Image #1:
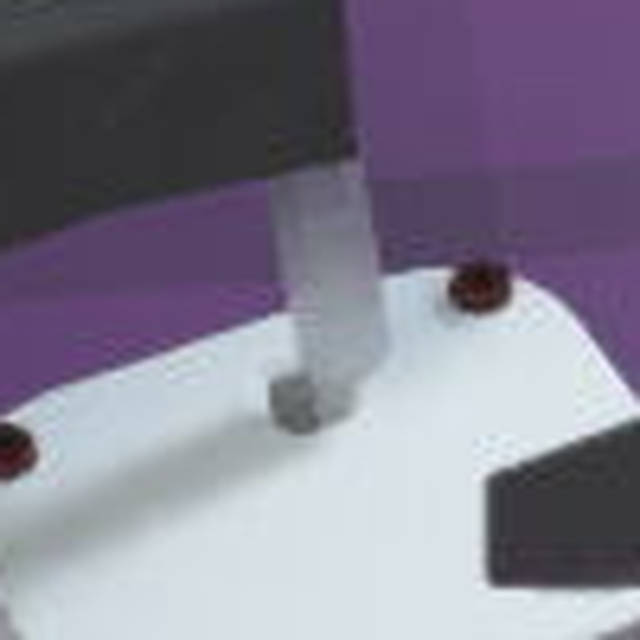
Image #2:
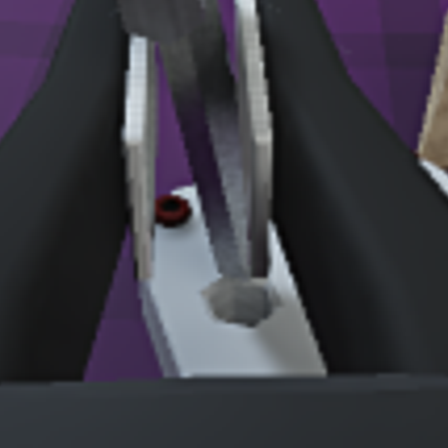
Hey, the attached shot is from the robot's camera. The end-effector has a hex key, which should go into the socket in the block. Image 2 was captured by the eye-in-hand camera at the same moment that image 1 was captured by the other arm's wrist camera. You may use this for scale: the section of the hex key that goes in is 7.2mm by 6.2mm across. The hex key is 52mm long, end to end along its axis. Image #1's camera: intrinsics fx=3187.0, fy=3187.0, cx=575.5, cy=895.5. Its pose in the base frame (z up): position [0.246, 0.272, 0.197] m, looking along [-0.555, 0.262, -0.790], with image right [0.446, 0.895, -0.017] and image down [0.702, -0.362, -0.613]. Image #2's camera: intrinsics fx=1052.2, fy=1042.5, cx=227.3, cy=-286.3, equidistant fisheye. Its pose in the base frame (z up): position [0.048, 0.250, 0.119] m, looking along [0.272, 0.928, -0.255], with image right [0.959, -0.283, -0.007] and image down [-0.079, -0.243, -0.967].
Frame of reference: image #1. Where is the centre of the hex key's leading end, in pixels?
(347, 361)

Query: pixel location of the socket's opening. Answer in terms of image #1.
(306, 392)

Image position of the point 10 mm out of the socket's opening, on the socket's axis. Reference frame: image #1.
(295, 294)

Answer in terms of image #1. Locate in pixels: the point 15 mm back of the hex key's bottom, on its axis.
(317, 190)

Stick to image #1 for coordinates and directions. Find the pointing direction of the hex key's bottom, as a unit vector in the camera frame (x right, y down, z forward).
[0.10, 0.72, 0.69]

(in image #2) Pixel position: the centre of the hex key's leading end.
(245, 261)

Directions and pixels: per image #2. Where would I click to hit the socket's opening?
(241, 299)

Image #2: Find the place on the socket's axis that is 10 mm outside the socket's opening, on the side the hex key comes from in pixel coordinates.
(241, 238)

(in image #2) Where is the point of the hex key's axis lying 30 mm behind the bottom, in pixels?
(198, 63)

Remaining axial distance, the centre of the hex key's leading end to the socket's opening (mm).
3 mm

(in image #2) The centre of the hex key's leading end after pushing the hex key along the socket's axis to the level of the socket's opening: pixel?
(245, 279)

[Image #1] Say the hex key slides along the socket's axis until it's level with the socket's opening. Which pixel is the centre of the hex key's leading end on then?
(350, 391)

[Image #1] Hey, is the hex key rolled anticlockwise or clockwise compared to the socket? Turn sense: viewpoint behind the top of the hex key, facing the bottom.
Clockwise

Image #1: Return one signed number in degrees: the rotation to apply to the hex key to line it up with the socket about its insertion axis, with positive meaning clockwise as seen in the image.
-14

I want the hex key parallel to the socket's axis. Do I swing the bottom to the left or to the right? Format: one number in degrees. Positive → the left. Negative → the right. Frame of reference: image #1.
3

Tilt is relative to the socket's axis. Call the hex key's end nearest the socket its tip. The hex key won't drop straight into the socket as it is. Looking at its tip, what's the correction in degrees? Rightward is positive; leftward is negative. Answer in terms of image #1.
-3°

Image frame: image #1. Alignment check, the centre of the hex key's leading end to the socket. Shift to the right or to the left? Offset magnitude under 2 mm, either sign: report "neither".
Left

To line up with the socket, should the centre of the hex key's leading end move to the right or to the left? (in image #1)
Left

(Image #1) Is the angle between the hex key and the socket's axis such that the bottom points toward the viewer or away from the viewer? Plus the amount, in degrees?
Toward, 9°

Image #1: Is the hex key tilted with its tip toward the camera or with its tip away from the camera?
It's tilted 9° with its tip toward the camera.
